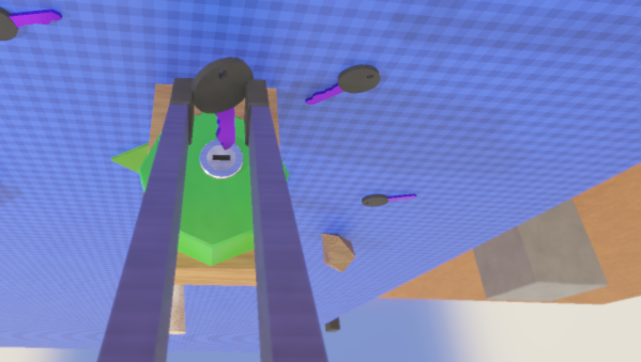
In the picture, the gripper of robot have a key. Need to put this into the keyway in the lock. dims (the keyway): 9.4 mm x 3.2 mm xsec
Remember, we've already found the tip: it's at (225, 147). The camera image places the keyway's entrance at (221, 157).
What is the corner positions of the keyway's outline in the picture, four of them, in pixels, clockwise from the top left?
(212, 154), (230, 155), (230, 160), (212, 160)
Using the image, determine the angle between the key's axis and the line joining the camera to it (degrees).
37 deg
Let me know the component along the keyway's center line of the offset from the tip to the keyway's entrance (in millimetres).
25.0 mm
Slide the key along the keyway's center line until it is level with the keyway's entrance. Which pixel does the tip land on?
(223, 171)
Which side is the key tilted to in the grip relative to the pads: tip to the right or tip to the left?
Right
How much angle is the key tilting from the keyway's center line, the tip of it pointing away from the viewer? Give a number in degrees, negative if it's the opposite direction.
-9
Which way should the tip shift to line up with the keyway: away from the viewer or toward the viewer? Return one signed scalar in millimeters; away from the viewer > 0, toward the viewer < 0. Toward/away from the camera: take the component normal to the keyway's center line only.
7.3
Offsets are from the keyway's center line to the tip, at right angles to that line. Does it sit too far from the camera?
No.
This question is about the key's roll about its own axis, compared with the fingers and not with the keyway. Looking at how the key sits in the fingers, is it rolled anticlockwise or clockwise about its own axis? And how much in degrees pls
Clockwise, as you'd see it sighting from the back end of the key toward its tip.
Anticlockwise, 25 deg
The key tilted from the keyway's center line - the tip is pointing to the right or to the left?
Right
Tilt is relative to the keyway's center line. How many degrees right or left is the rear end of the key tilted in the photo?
5° left.
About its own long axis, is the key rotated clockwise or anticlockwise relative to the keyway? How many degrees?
Anticlockwise, 25 deg
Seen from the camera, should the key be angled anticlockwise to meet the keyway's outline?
No
